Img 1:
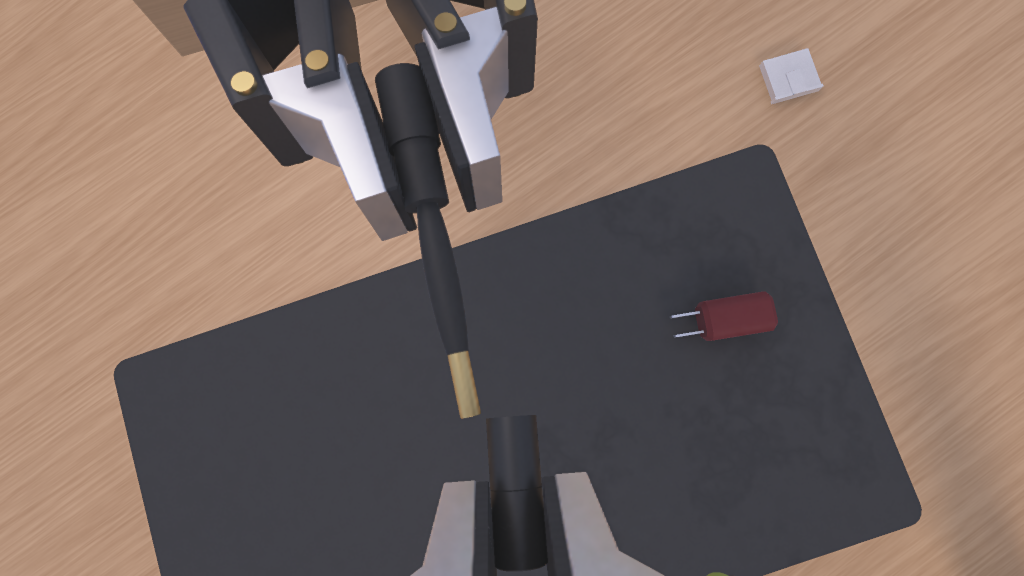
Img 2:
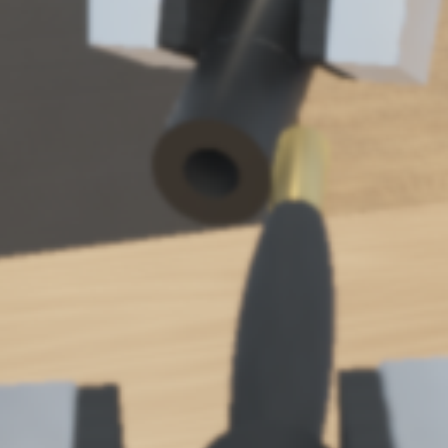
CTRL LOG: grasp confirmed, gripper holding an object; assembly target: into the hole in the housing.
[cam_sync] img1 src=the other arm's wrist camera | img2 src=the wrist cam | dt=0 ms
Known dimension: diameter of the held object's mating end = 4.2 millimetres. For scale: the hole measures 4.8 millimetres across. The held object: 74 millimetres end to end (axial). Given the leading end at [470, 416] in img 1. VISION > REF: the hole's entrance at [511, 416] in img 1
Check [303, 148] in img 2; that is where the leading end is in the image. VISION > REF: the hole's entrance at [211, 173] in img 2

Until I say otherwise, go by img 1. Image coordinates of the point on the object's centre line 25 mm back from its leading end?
[445, 294]

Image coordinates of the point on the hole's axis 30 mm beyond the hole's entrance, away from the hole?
[501, 276]

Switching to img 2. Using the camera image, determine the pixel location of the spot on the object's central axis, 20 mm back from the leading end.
[290, 276]

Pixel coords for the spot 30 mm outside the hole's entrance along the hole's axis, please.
[110, 413]

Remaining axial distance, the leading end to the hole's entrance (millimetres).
0.7 mm

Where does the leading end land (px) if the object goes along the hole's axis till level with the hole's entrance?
[304, 144]

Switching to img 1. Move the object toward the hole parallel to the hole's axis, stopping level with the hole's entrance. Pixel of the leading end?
[471, 419]

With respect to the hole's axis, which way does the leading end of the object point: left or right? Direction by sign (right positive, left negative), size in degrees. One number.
+9

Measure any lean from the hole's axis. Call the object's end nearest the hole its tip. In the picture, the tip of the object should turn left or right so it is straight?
left

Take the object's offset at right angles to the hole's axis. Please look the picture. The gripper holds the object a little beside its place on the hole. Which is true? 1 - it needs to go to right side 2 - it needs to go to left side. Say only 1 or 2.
1

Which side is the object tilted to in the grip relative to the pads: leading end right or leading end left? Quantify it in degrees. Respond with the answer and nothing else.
7° left

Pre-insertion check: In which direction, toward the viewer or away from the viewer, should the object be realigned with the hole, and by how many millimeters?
Away from the viewer, 3.3 mm

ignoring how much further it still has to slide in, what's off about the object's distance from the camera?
it's too close

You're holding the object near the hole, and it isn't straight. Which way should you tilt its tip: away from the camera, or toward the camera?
toward

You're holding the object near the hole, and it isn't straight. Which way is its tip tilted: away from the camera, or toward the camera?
away

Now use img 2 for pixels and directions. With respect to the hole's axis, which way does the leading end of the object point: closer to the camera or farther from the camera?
farther

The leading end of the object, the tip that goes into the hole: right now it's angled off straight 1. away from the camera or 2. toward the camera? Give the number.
1

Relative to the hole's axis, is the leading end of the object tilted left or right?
left

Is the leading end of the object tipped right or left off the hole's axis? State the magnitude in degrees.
6° left
